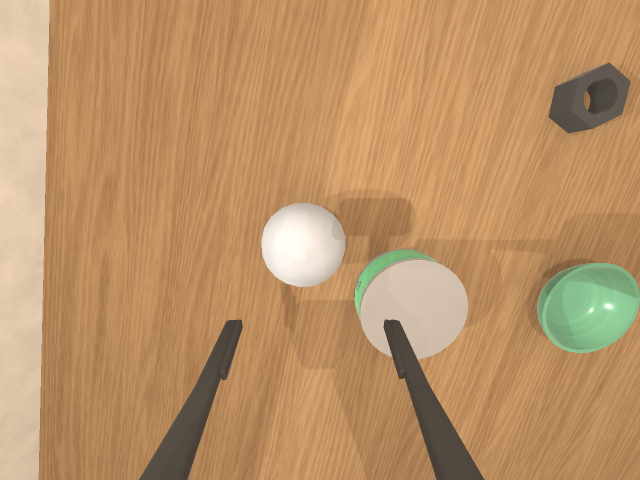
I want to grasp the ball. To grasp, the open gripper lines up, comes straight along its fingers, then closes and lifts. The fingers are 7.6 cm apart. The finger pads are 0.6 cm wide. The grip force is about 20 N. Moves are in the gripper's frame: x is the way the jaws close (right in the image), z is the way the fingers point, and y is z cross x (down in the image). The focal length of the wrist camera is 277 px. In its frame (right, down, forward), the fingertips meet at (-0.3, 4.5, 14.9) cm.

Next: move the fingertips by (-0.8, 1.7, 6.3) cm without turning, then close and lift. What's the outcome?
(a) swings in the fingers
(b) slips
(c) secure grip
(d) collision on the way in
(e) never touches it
b

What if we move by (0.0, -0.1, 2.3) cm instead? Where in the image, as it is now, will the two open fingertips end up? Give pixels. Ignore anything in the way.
(251, 294) and (375, 294)

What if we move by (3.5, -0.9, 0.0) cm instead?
(308, 309) and (451, 309)

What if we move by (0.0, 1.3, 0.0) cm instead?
(245, 340) and (381, 340)

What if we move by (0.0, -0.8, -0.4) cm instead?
(238, 317) and (387, 317)

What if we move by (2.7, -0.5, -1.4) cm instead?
(291, 334) and (446, 334)

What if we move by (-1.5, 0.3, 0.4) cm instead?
(216, 321) and (354, 321)

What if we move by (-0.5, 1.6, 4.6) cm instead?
(252, 292) and (359, 292)
